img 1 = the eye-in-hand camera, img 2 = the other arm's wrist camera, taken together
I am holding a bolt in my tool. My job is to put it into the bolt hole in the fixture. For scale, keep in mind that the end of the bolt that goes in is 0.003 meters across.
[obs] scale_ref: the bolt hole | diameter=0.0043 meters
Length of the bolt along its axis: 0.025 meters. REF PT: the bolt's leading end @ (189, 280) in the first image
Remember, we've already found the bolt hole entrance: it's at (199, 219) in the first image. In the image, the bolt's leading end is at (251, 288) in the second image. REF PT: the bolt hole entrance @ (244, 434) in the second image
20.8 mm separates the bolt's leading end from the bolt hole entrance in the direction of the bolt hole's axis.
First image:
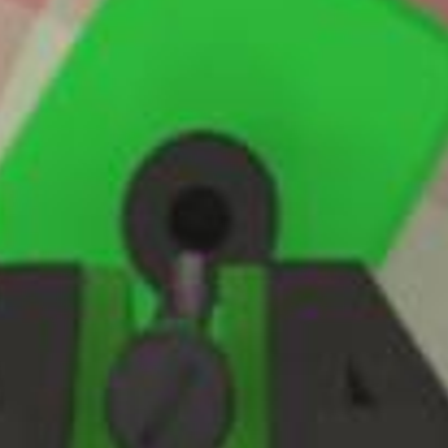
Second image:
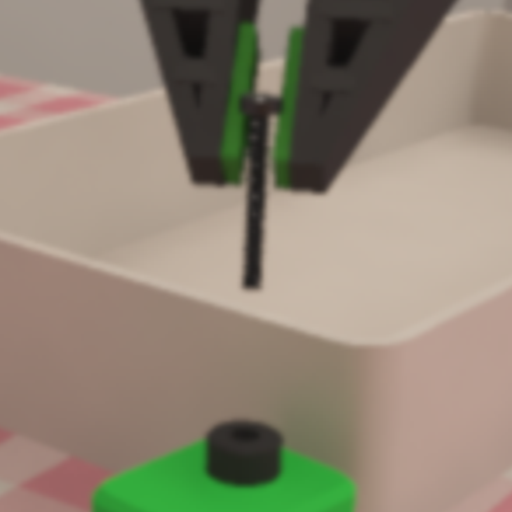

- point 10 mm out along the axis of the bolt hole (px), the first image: (193, 233)
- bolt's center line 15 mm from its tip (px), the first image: (178, 345)
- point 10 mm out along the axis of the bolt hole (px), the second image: (247, 367)
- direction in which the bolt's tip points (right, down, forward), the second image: [-0.04, 0.94, 0.35]
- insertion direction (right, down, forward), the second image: [-0.03, 0.90, 0.43]
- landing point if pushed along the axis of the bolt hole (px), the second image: (245, 430)
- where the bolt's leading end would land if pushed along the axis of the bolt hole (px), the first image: (202, 245)

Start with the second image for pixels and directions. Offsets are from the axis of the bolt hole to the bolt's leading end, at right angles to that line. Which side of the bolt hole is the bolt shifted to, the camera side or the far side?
The far side, 1.6 mm.

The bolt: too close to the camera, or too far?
Too far

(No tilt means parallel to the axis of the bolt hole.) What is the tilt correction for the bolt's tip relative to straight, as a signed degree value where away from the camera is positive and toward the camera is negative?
+5°

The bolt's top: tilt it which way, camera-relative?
Toward the camera.

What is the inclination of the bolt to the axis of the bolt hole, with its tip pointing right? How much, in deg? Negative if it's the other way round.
0
